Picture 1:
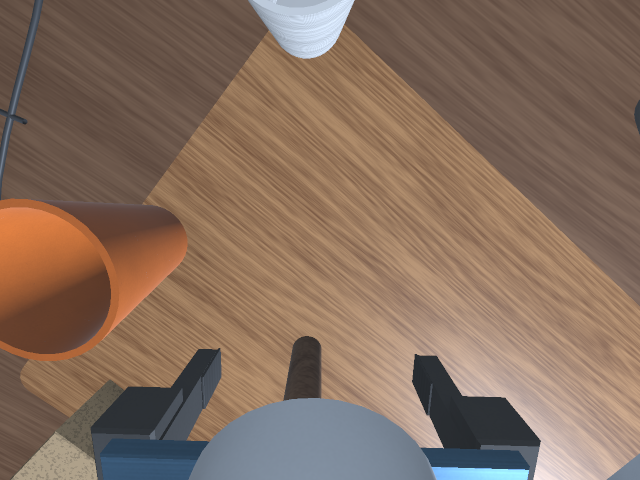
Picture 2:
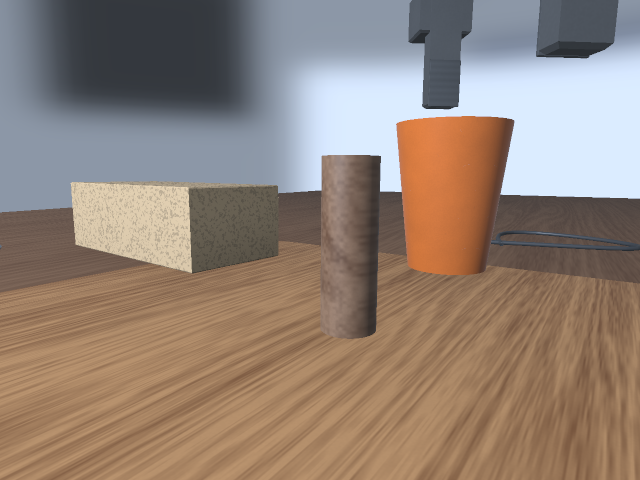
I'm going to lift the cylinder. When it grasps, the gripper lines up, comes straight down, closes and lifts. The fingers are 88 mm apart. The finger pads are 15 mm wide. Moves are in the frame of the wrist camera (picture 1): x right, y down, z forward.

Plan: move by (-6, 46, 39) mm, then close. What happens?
It's held firmly, and lifts cleanly.
